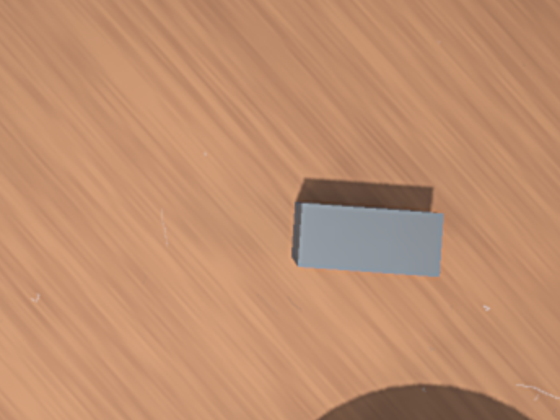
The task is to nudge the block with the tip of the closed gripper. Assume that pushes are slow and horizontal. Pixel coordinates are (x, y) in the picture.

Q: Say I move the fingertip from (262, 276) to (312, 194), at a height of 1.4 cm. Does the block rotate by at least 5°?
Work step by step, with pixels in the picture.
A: In the picture, it goes mostly up.
The center of mass is at (362, 236).
The push's line passes left of the center of mass.
Pushing up, left of the center of mass, turns it clockwise.
Answer: Yes
